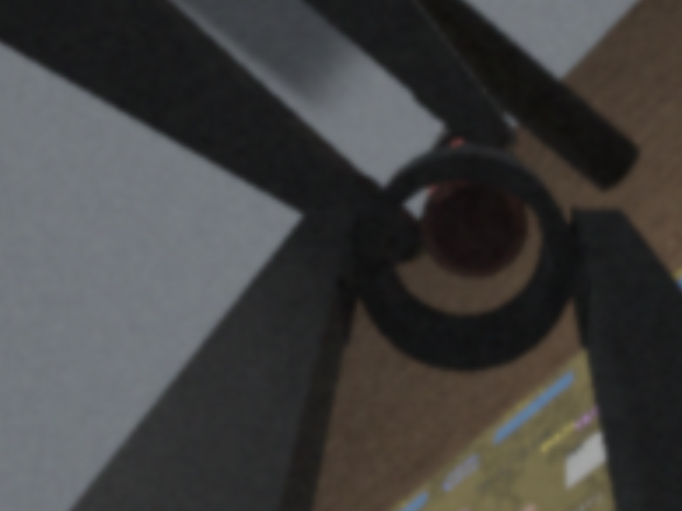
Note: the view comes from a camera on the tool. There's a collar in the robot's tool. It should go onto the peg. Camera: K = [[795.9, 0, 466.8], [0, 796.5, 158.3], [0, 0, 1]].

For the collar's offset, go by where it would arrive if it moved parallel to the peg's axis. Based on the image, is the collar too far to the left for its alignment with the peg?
Yes
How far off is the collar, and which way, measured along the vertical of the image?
2 mm toward the bottom
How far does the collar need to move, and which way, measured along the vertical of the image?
2 mm toward the top
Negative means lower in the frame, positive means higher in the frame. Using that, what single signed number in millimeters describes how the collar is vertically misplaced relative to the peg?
-2 mm
